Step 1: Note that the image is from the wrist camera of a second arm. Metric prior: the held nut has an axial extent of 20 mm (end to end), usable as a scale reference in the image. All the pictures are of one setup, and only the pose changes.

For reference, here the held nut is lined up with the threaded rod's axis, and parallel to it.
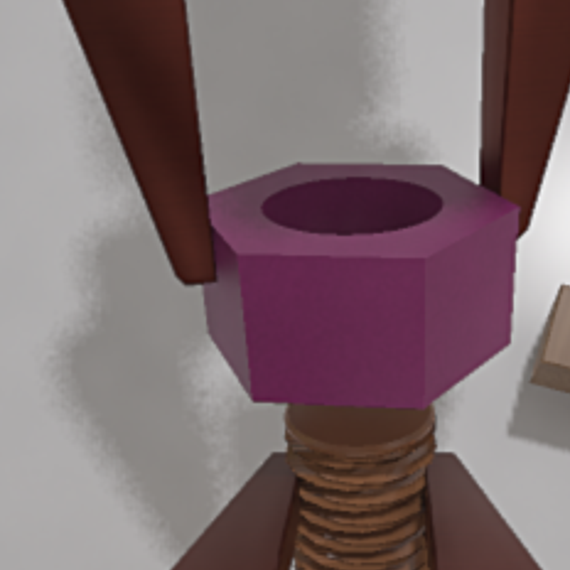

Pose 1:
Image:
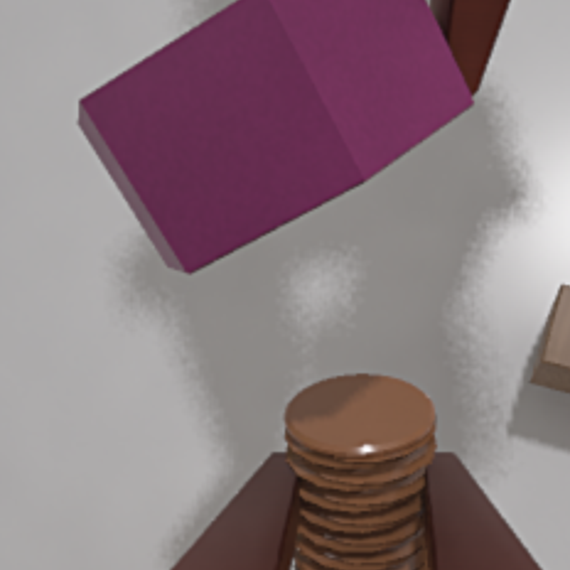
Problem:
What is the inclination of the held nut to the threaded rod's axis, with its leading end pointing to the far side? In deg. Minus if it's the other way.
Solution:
-11

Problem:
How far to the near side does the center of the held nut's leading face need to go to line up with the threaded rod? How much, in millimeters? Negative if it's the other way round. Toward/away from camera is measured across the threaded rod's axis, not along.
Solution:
-9.2
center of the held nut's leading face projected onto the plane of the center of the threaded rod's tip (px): (326, 442)
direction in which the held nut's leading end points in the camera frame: [0.47, 0.82, 0.32]

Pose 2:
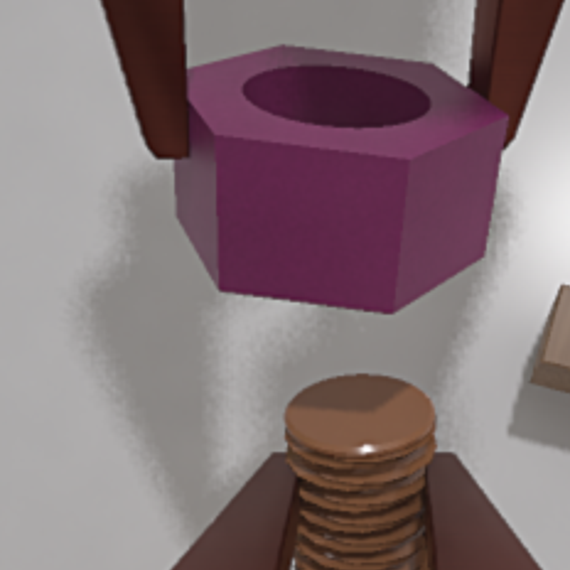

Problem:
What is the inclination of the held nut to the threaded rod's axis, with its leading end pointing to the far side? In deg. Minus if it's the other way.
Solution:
6

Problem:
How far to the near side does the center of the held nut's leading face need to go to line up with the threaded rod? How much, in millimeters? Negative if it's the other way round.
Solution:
5.1
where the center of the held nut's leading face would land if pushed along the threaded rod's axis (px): (336, 392)
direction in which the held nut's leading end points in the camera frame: [-0.09, 0.80, 0.60]

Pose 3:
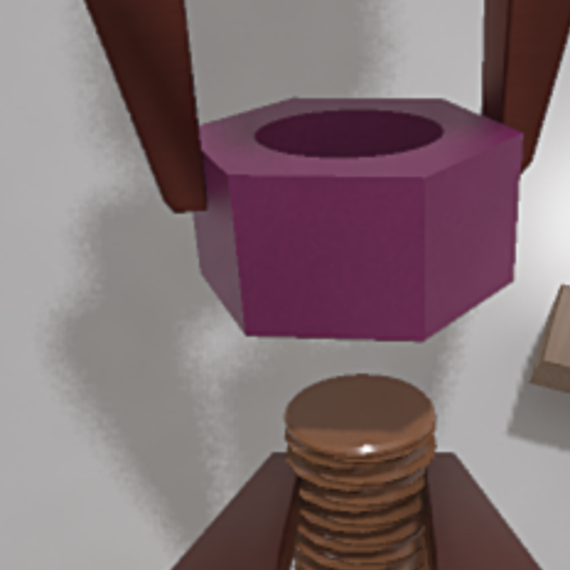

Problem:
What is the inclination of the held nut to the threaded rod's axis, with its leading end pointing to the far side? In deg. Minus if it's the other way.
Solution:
0

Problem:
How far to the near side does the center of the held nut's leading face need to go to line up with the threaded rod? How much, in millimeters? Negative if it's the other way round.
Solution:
0.2
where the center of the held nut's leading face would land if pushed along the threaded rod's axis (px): (359, 407)
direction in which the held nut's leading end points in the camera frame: [0.02, 0.85, 0.52]

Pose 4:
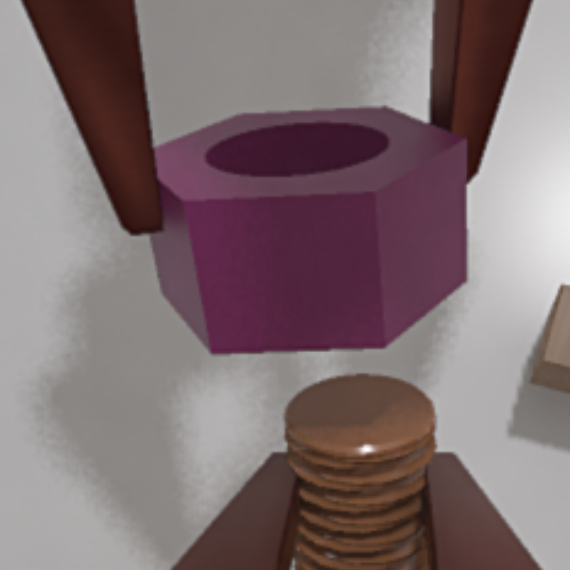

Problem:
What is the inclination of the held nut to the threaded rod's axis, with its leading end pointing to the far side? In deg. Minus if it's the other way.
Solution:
1

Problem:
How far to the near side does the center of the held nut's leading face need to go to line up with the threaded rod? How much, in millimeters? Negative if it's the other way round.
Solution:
2.8
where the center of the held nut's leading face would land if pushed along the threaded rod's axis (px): (320, 400)
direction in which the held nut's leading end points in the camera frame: [0.06, 0.84, 0.54]

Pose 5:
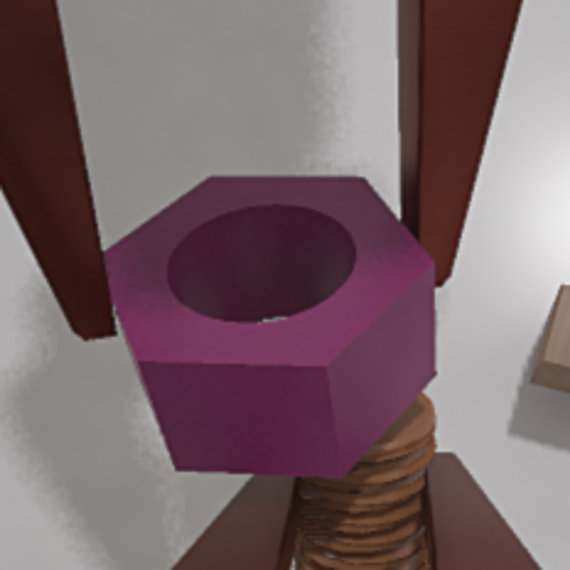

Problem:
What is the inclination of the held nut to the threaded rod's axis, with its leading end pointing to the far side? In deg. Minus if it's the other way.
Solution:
16

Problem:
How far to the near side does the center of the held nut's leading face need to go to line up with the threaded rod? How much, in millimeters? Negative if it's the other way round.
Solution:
-2.2
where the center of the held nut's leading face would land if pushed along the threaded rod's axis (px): (287, 419)
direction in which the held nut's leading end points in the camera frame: [0.05, 0.68, 0.73]

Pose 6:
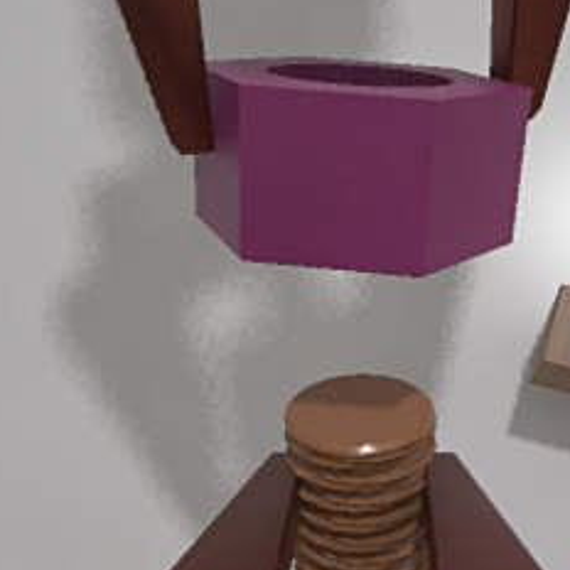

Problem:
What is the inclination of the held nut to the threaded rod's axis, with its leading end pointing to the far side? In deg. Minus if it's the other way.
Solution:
-5

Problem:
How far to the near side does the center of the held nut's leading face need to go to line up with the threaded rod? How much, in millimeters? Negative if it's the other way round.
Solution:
2.4
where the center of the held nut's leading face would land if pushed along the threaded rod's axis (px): (358, 400)
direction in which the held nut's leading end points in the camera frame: [-0.06, 0.90, 0.44]

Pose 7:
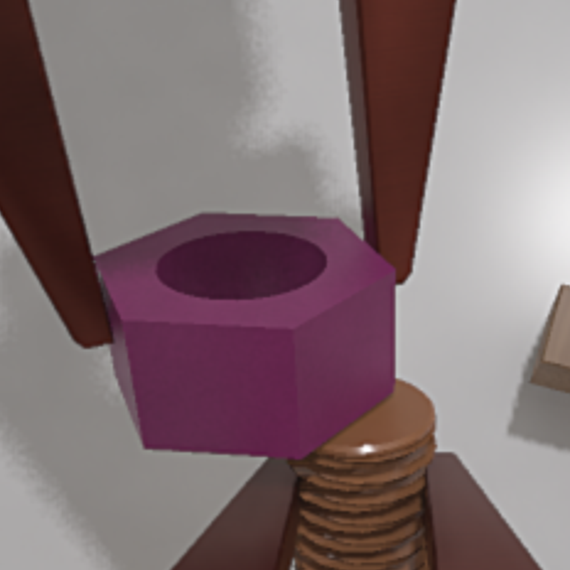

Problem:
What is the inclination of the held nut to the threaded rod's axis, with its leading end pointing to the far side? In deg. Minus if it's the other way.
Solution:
2

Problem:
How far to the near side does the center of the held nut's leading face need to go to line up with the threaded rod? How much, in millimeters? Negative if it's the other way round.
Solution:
6.8
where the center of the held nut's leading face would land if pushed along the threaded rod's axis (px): (253, 393)
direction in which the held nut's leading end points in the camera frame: [0.00, 0.84, 0.55]
